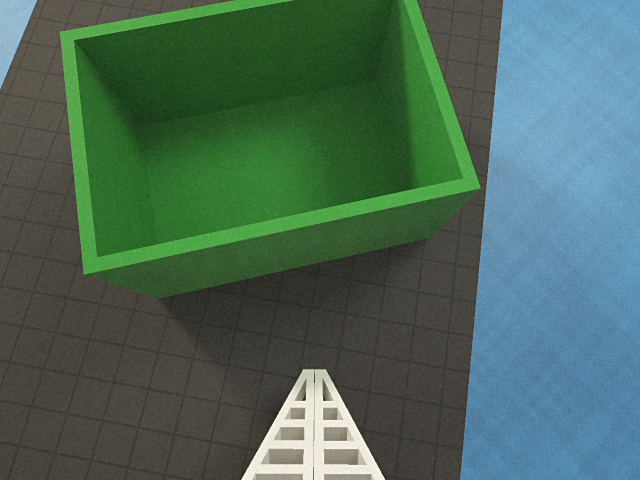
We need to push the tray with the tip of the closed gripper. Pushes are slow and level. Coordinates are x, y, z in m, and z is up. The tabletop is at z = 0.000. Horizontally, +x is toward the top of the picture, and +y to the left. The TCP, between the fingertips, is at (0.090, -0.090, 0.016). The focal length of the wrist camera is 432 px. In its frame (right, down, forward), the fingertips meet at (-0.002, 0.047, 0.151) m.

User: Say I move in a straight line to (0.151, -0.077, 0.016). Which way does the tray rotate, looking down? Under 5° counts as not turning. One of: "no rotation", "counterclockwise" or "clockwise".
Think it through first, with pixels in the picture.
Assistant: The push goes from (314, 374) to (282, 209).
In the picture, it goes mostly up.
The center of mass is at (272, 155). Projected to the push's height, it's at (273, 163).
The push's line passes through the center of mass.
Pushing up, through the center of mass, slides it with almost no turn.
Answer: no rotation

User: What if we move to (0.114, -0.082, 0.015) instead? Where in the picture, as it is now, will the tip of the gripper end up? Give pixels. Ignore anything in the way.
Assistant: (294, 306)

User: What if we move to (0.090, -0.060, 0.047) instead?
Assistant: (208, 381)

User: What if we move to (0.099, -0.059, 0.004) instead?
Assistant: (233, 349)

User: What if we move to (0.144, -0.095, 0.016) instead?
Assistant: (328, 226)
